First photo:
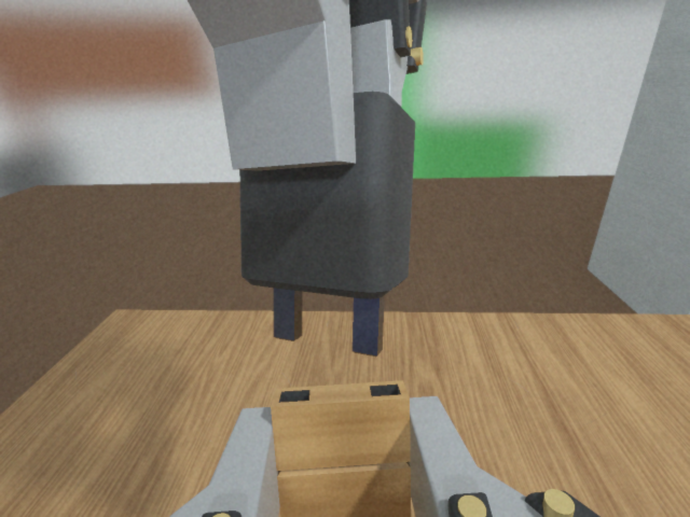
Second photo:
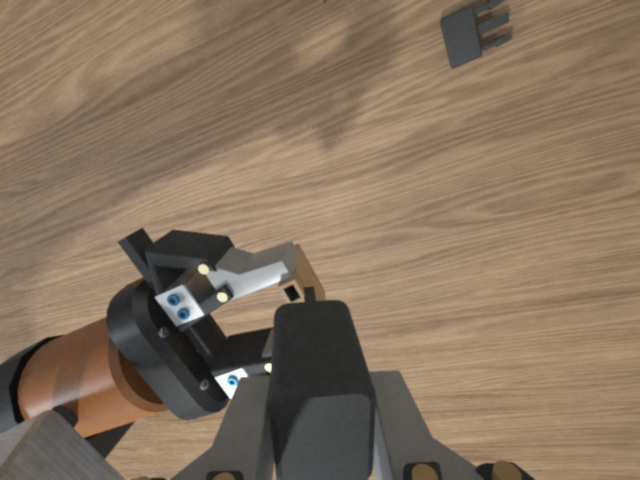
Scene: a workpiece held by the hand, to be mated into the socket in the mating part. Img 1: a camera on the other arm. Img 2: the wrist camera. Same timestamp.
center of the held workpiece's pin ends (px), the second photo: (310, 317)

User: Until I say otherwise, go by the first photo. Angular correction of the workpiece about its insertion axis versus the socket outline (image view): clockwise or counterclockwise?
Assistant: counterclockwise

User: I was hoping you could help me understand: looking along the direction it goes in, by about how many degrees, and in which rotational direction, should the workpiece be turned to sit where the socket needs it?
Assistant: 25.0° counterclockwise
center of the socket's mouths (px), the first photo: (340, 393)
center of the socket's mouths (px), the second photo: (303, 313)
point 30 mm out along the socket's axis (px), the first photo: (333, 273)
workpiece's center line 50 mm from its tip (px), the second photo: (322, 426)

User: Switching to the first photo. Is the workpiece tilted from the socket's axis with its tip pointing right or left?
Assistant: left
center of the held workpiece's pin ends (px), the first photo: (325, 345)
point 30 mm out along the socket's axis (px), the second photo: (302, 358)
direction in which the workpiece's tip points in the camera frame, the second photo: [-0.09, -0.36, 0.93]

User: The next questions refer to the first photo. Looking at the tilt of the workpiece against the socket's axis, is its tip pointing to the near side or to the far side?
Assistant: near side

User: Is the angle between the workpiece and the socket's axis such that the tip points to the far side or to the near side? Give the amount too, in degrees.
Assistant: near side, 2.4°
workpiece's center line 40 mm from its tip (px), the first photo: (328, 182)
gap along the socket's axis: 10.7 mm
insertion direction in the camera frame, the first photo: [0.04, 0.98, 0.18]
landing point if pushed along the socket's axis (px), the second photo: (310, 303)
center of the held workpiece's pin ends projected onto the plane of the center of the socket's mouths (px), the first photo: (328, 384)

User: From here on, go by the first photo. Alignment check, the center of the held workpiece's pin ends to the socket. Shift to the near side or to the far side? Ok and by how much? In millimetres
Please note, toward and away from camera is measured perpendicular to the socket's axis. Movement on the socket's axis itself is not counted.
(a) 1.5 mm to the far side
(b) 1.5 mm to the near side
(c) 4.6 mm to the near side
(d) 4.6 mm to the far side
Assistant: c

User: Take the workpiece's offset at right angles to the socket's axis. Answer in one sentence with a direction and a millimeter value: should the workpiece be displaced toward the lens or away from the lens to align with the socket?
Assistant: It should be displaced 4.6 mm toward the lens.

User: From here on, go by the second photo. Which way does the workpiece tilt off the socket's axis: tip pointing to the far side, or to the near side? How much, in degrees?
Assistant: near side, 2.3°

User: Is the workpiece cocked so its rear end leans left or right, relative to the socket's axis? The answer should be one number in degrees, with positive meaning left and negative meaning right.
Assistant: -4.1

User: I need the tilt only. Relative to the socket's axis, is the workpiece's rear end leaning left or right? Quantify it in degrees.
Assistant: right, 4.1°
